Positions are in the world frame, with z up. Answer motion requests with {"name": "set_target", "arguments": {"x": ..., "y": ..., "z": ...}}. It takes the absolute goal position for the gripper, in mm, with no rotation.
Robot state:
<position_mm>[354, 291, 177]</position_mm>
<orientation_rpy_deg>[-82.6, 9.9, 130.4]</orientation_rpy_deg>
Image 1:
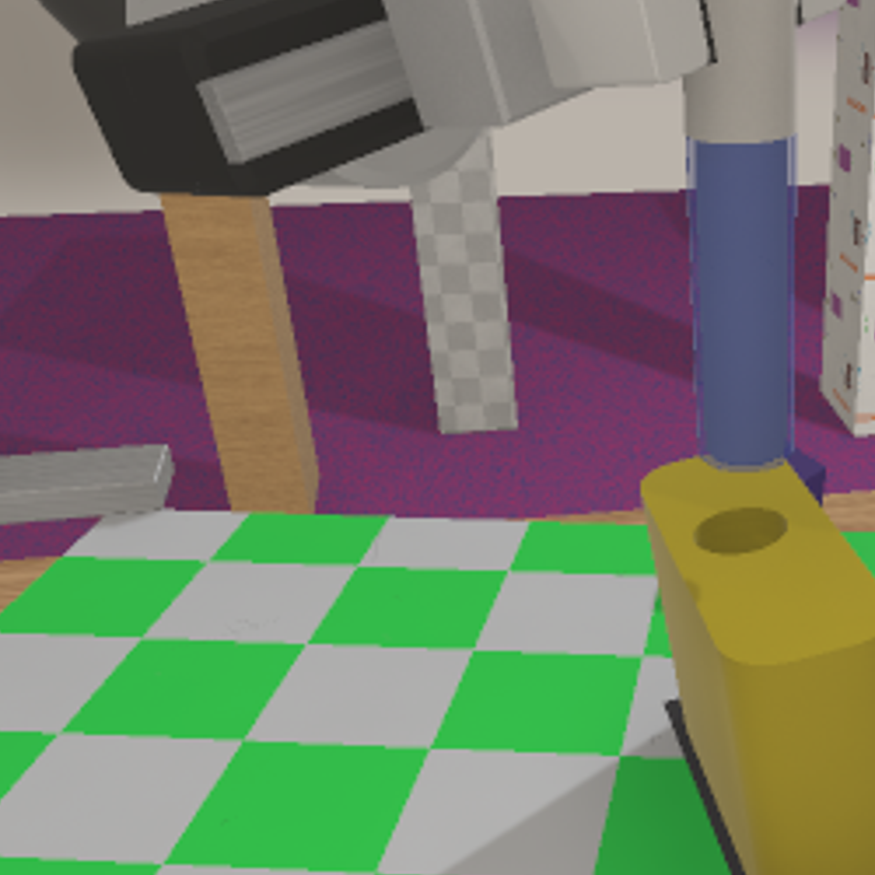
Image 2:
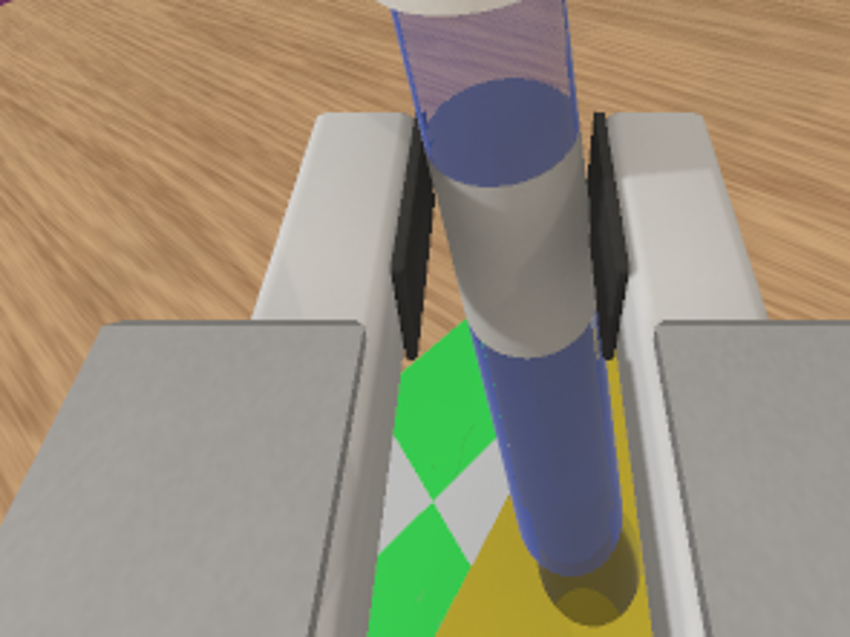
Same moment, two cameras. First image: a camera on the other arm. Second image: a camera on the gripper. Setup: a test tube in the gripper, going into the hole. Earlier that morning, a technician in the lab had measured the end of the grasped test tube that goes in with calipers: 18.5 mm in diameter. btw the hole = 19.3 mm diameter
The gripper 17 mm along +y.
{"name": "set_target", "arguments": {"x": 354, "y": 308, "z": 177}}
